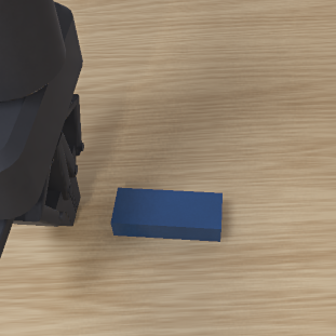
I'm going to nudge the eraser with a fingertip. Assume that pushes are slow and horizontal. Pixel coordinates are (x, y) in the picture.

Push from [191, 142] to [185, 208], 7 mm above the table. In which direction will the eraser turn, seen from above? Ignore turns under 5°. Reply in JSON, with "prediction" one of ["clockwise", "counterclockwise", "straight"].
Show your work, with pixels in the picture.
In the picture, it goes mostly down.
The center of mass is at [168, 214].
The push's line passes right of the center of mass.
Pushing down, right of the center of mass, turns it clockwise.
Answer: {"prediction": "clockwise"}
